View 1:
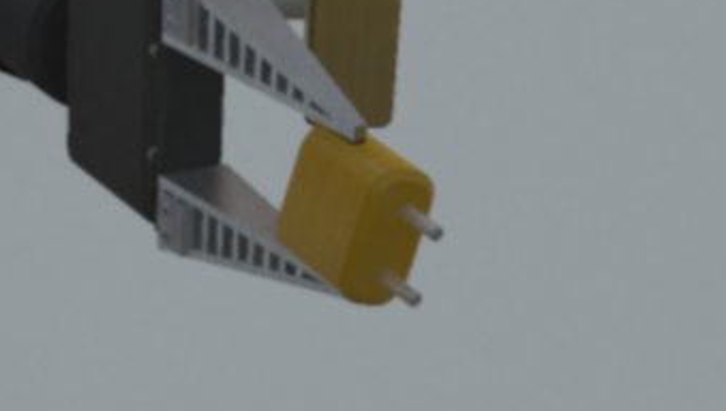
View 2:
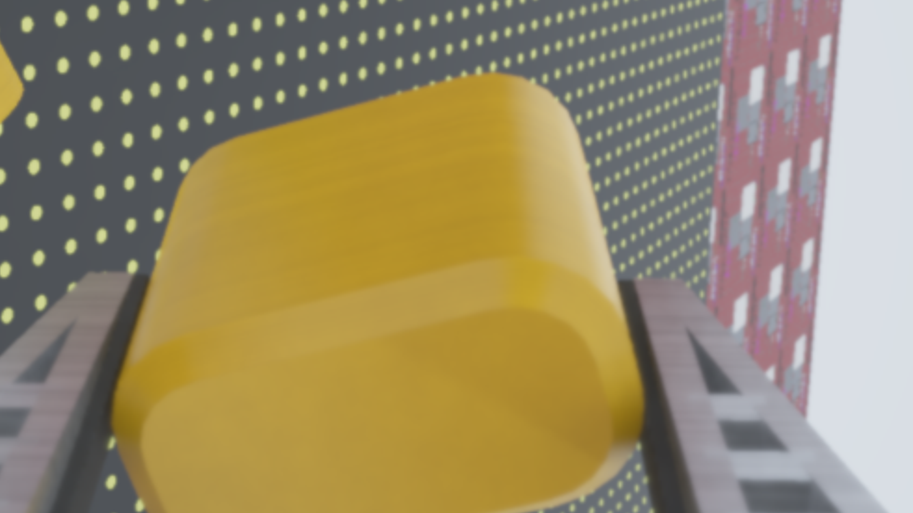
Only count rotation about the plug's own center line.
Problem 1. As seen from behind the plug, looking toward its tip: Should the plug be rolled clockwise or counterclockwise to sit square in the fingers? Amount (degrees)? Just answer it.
Clockwise, 16°
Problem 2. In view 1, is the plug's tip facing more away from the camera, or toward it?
Toward
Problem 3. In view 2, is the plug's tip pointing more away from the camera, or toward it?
Away
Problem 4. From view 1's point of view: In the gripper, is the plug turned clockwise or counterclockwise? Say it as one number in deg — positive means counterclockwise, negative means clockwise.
-16
